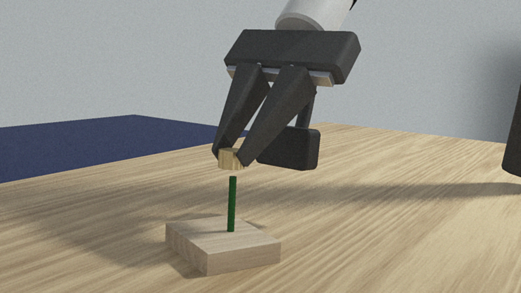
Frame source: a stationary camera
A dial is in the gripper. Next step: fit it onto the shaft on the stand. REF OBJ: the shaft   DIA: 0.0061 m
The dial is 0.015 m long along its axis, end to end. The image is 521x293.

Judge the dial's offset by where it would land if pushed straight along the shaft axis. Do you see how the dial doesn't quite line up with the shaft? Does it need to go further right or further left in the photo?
It needs to go further right.

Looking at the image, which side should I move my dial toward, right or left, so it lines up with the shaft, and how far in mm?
Right, 1.6 mm

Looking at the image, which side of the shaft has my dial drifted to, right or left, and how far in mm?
Left, 1.6 mm
